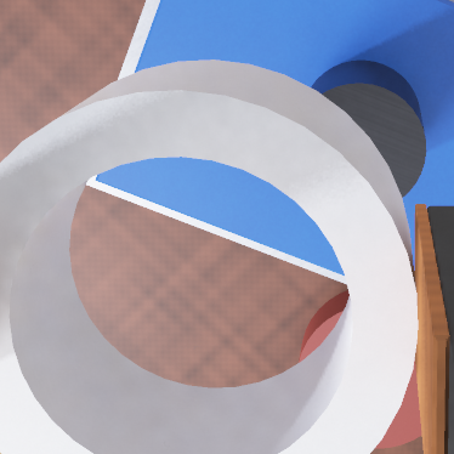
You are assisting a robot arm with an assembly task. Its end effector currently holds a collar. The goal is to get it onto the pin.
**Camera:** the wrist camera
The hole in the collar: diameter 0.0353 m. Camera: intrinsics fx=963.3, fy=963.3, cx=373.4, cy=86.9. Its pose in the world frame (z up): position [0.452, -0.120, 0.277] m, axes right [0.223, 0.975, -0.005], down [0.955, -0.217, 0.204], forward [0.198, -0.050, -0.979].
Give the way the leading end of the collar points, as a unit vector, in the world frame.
[0.02, -0.01, -1.00]
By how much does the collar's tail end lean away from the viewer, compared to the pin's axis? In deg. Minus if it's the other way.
-1
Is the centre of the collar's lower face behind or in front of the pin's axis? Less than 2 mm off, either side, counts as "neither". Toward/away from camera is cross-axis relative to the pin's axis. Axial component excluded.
neither
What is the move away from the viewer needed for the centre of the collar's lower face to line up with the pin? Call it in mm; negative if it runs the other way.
0.3
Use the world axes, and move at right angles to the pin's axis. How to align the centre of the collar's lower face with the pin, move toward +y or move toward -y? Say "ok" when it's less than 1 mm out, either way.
+y
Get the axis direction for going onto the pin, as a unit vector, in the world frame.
[0.00, 0.00, -1.00]
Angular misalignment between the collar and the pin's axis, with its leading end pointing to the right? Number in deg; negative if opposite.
0
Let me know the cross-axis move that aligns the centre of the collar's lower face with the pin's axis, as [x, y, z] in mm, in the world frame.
[8.2, 15.2, 0.0]
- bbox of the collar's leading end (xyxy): [15, 59, 410, 436]
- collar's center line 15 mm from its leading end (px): (190, 304)
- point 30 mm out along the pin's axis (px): (355, 199)
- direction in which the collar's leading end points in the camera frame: [0.00, -0.18, 0.98]
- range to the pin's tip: 18.4 cm
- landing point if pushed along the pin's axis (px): (271, 125)
